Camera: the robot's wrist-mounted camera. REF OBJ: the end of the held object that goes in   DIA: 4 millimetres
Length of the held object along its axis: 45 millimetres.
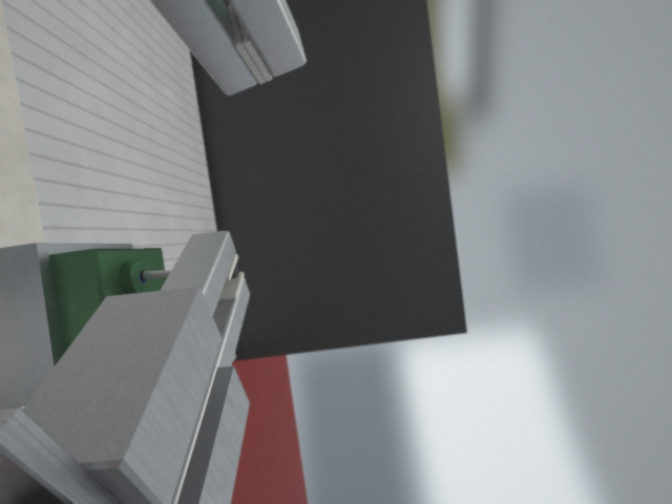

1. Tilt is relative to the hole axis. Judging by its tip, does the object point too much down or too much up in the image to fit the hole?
up
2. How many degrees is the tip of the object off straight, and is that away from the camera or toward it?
2.0°, away from the camera
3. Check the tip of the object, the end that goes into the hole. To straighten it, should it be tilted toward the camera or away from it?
Toward the camera
